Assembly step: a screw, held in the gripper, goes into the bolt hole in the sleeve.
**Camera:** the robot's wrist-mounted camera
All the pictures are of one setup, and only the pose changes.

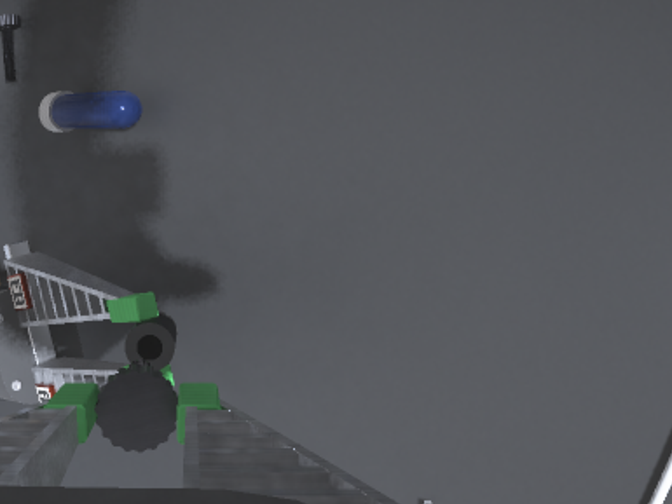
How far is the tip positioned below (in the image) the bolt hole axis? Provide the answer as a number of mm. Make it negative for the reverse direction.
+3
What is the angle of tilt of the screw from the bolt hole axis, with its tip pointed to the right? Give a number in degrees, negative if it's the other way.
-3.8
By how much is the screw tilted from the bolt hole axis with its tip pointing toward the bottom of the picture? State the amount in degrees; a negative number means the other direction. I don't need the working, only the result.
+1.2
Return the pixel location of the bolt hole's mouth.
(149, 347)
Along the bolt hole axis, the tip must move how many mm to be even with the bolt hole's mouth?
Unclear when looking along the axis: roughly 12 to 34 mm. A side view would help.

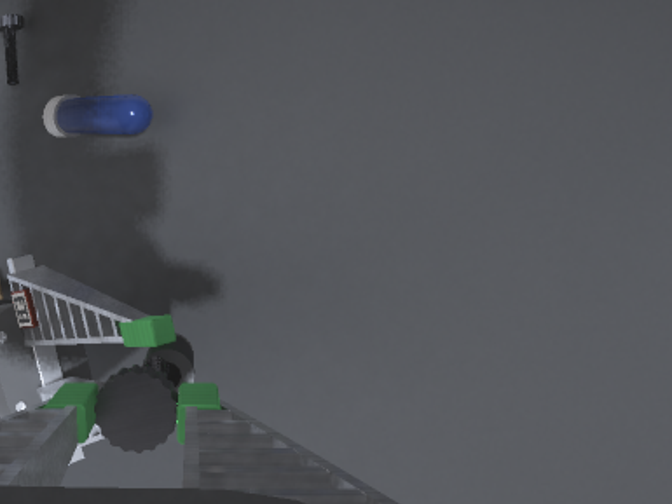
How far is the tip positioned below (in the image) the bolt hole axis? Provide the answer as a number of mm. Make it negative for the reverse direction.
-4
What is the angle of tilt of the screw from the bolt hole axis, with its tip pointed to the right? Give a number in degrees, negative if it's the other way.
+2.4
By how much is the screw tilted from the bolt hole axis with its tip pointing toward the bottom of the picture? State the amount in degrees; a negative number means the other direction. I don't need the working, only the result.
-0.1
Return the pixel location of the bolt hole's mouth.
(167, 375)
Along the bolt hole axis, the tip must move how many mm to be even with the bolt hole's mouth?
Unclear when looking along the axis: roughly 0 to 16 mm. A side view would help.

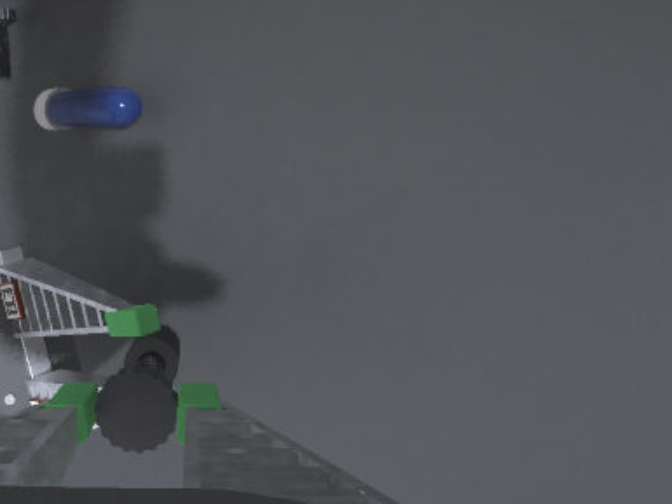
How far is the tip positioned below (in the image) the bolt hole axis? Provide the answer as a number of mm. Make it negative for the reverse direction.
0
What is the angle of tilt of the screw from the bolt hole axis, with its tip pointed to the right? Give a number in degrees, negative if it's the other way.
0.0
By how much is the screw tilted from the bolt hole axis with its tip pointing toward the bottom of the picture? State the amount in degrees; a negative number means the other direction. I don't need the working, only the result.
0.0
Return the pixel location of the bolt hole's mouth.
(151, 365)
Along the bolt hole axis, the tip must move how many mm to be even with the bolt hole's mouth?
Unclear when looking along the axis: roughly 0 to 15 mm. A side view would help.

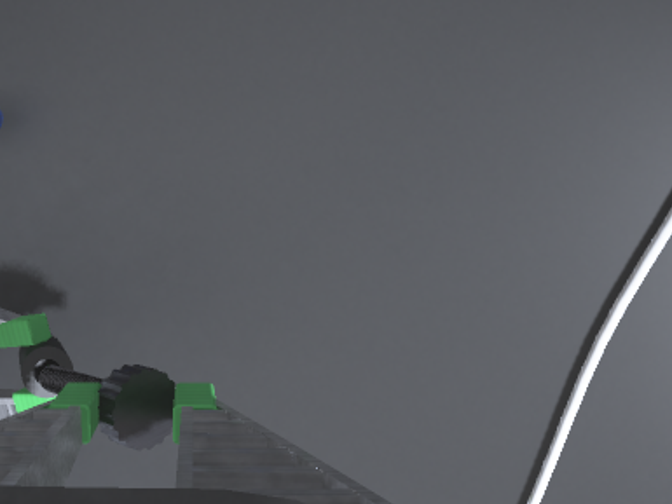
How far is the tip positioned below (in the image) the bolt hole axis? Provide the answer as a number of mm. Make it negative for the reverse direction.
-2
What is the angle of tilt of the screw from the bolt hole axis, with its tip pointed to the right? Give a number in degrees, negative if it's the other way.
-23.0
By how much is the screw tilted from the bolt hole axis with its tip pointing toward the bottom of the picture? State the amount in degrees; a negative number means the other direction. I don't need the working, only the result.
+0.6
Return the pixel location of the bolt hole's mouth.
(47, 372)
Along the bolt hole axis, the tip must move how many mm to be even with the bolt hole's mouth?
Unclear when looking along the axis: roughly 6 to 27 mm. A side view would help.

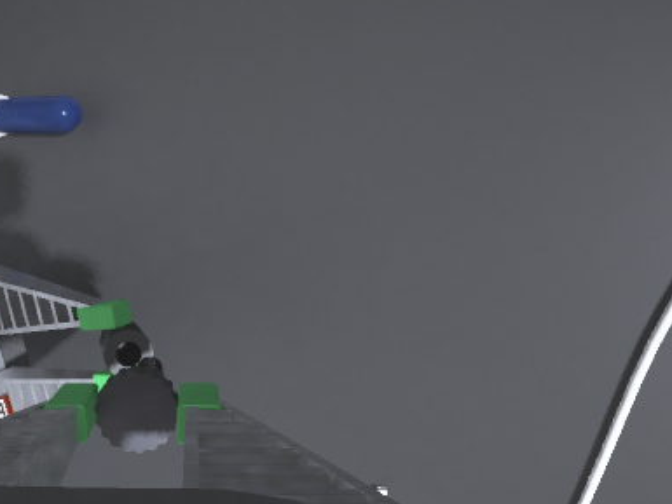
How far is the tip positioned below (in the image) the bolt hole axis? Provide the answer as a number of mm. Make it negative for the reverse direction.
0
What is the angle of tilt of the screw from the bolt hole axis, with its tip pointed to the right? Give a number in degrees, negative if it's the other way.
+11.0
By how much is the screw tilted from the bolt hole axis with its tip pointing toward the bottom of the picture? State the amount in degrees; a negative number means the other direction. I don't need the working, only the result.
0.0
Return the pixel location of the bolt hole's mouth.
(128, 354)
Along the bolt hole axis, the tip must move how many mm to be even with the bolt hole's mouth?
Unclear when looking along the axis: roughly 14 to 35 mm. A side view would help.

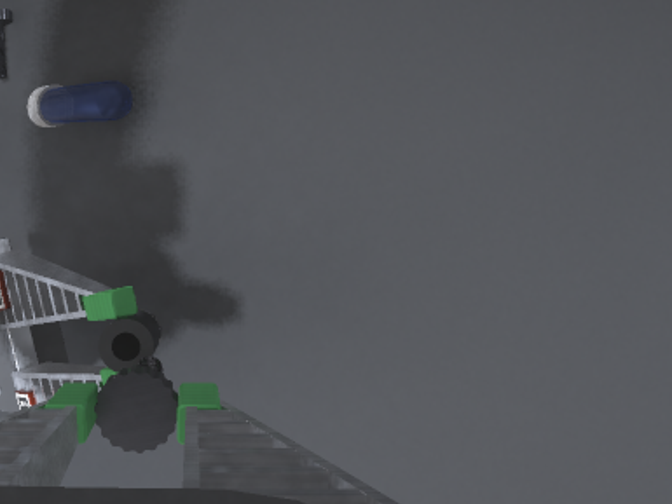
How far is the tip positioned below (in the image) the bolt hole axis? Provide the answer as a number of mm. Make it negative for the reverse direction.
+6
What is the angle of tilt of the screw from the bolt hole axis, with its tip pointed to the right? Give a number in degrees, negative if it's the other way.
-1.1
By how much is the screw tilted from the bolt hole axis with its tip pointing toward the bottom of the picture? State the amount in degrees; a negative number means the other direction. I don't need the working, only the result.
-1.4
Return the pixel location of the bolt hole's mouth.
(125, 346)
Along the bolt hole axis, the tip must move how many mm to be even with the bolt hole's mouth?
Unclear when looking along the axis: roughly 0 to 11 mm. A side view would help.

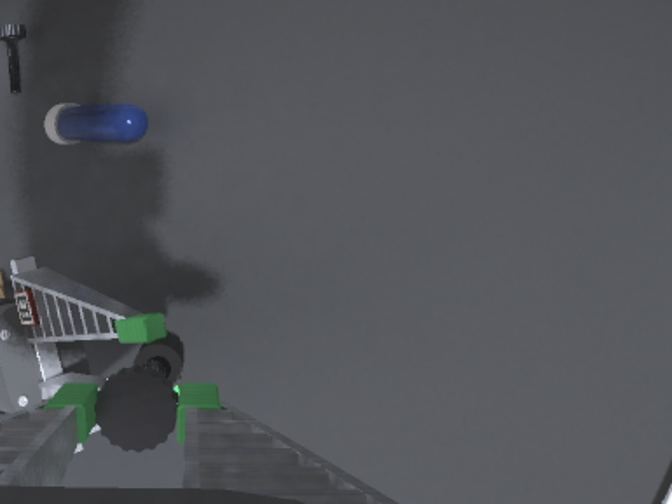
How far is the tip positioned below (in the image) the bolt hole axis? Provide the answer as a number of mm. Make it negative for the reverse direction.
-3
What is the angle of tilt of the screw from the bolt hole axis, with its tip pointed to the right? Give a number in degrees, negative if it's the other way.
+1.1
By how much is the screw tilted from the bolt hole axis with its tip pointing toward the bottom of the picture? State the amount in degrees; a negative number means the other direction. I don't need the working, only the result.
+1.4
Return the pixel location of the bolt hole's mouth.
(157, 368)
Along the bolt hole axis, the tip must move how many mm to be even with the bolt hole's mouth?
Unclear when looking along the axis: roughly 11 to 32 mm. A side view would help.
